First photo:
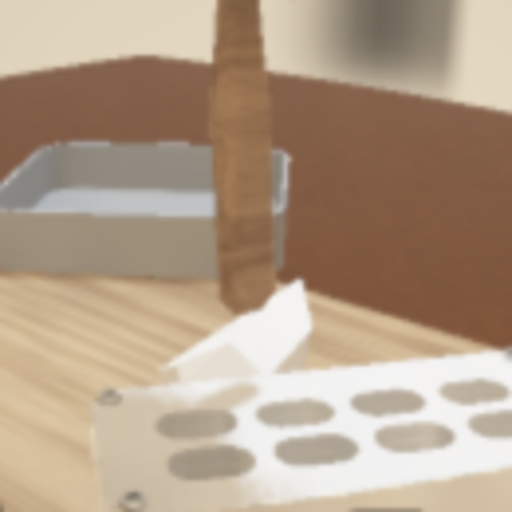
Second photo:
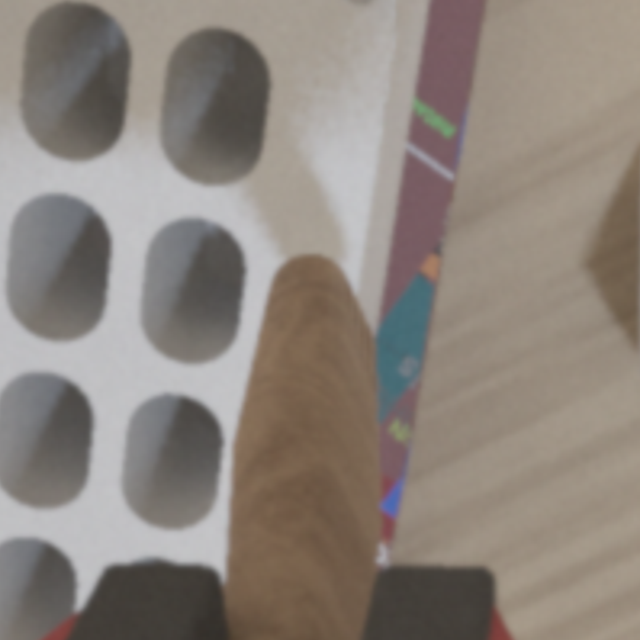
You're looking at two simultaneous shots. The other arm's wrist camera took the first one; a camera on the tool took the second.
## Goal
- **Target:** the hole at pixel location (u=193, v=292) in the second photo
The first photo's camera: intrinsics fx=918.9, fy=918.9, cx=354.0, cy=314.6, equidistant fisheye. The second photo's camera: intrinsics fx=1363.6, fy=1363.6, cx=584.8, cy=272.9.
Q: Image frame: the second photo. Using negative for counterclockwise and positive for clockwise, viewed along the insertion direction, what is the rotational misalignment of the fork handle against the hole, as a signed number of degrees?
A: -31°
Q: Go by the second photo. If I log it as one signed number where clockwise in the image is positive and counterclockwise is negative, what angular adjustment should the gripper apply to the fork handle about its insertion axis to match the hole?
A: 31°
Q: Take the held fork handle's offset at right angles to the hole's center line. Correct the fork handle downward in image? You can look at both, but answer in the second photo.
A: Yes
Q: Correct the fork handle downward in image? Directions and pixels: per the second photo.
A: Yes
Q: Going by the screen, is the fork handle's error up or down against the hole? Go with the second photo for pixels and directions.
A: The error is up on the screen.
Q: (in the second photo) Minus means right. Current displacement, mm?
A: -21 mm
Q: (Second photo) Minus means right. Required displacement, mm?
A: 21 mm
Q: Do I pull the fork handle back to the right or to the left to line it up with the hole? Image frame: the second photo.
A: left
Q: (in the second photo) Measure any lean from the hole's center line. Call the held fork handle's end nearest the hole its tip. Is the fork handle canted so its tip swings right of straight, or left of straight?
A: Left
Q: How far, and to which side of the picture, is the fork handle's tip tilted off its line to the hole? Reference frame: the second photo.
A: 8° to the left
